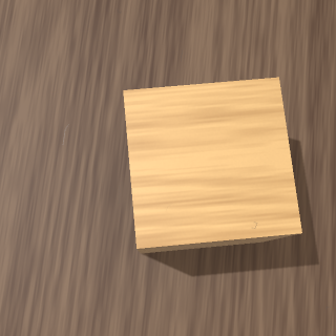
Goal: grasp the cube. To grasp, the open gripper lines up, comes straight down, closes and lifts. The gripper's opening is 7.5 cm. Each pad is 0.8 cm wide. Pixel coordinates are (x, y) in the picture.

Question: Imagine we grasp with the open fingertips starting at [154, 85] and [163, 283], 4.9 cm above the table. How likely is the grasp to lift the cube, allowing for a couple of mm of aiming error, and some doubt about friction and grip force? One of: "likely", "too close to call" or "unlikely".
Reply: likely
